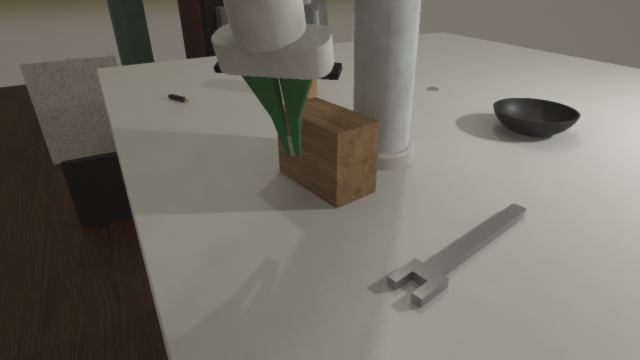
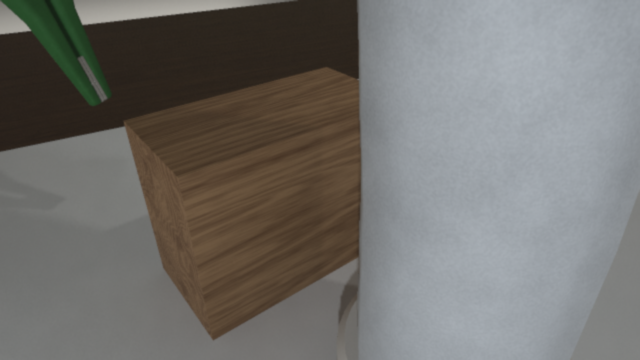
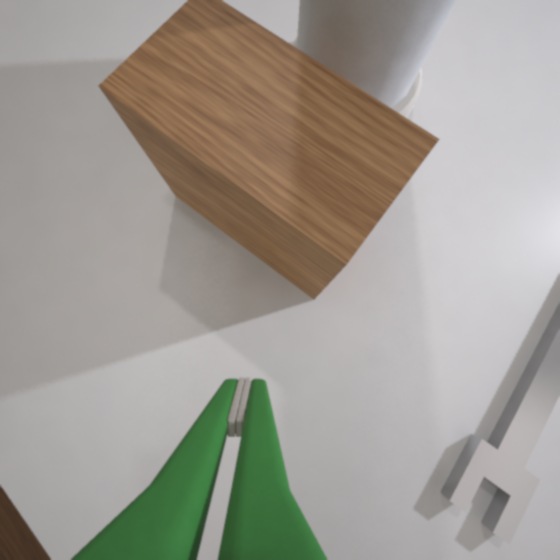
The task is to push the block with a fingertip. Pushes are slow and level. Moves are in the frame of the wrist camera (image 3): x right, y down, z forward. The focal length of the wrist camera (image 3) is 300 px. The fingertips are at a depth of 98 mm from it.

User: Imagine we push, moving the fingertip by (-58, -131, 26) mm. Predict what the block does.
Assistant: It slides, and turns clockwise by about 15° (seen from above).

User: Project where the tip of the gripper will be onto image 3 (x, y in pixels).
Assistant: (112, 43)

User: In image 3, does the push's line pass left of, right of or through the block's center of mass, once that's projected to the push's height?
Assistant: Left of it

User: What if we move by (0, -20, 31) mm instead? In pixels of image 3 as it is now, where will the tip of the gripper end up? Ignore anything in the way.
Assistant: (253, 313)

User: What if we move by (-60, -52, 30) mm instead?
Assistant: (112, 238)

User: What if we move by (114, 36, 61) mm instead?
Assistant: (474, 413)
